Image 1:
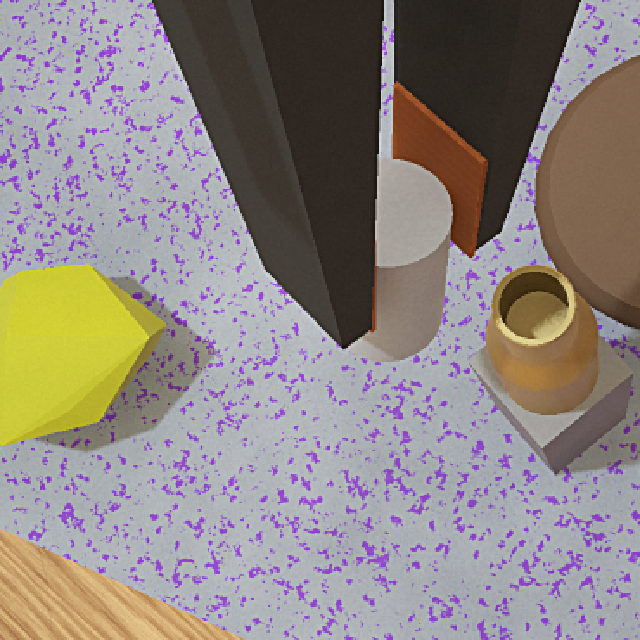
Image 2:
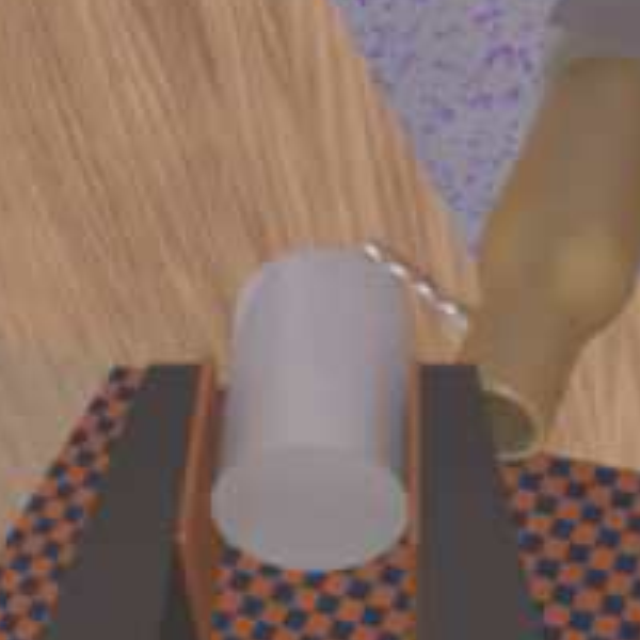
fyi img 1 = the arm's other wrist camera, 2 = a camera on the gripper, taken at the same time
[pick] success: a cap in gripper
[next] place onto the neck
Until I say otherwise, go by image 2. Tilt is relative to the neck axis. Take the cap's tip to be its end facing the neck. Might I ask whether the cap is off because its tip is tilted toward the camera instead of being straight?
No
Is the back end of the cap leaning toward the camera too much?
Yes
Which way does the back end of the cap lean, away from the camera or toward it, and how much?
Toward the camera, 12.6 degrees.
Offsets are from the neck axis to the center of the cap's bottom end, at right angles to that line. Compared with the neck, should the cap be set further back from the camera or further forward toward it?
Further back
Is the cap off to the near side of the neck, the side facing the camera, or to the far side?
near
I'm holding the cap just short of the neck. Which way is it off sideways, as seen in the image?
Left.
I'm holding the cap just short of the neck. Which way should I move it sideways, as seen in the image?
Right.
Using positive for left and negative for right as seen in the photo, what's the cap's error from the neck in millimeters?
+21.2 mm
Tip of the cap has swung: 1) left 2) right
1
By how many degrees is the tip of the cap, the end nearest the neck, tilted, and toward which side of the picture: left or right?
17.5° to the left
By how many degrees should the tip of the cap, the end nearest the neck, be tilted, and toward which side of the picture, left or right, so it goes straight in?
17.5° to the right
